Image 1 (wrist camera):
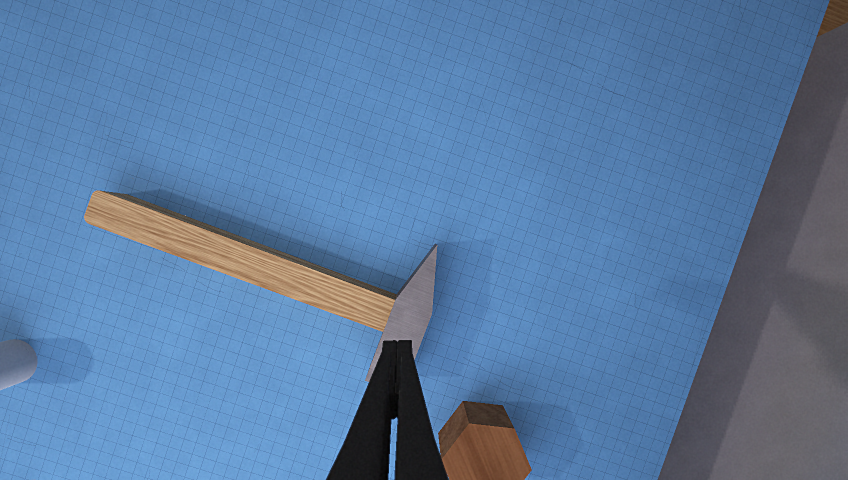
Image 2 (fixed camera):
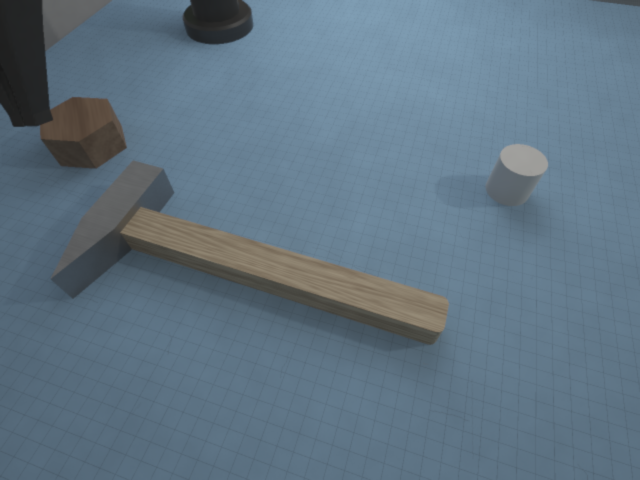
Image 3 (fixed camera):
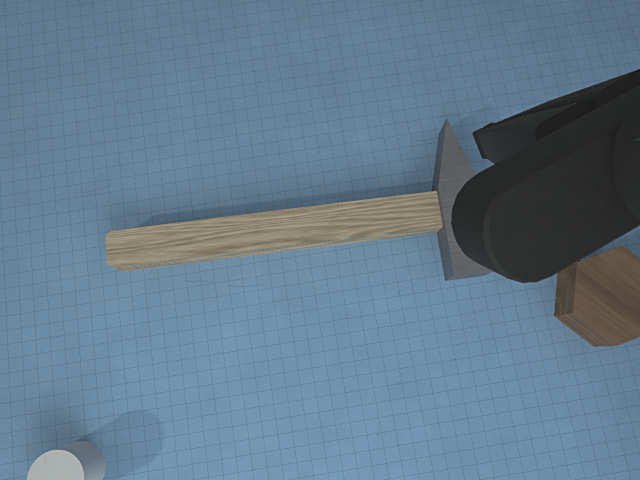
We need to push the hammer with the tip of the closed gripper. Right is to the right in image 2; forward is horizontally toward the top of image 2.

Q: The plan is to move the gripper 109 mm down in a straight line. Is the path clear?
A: No.
